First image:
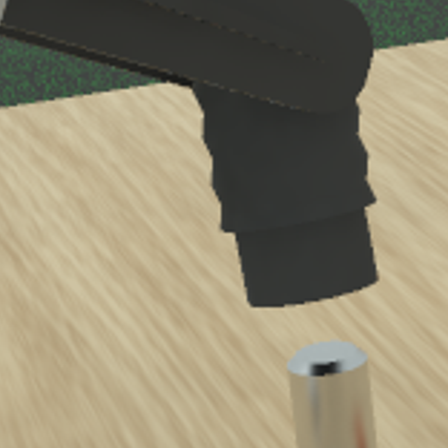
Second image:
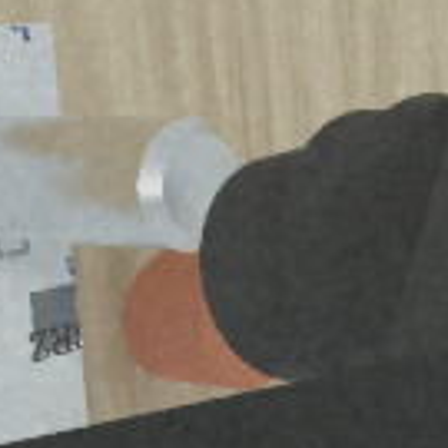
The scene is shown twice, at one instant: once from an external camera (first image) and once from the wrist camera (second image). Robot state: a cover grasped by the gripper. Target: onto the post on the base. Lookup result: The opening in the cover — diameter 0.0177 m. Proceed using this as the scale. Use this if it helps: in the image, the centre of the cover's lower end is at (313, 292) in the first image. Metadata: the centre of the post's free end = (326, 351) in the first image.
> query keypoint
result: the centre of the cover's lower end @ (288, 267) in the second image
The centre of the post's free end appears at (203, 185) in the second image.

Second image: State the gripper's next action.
Swing the cover's tail end 10° toward the bottom of the picture and 4° to the far side, pivoting on its leading end. Shift the cover 9 mm toward the top of the picture and 1 mm to the far side. Then guide it straight on.
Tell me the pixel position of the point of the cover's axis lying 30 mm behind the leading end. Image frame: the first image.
(286, 149)
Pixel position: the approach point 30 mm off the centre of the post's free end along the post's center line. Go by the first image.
(310, 217)
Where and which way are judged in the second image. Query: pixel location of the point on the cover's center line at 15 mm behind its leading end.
(380, 251)
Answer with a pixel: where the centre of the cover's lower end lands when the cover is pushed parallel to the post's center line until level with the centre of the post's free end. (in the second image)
(189, 259)
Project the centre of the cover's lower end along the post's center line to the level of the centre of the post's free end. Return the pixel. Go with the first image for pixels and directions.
(322, 368)
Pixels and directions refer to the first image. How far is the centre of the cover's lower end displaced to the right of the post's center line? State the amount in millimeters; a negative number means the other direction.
-1
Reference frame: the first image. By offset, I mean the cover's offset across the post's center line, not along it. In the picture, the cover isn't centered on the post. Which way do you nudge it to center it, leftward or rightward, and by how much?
Rightward, 1 mm
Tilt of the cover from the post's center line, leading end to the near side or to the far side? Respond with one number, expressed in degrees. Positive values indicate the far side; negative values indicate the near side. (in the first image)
-10
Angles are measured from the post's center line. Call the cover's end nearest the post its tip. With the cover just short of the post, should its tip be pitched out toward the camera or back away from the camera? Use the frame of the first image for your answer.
Back away from the camera
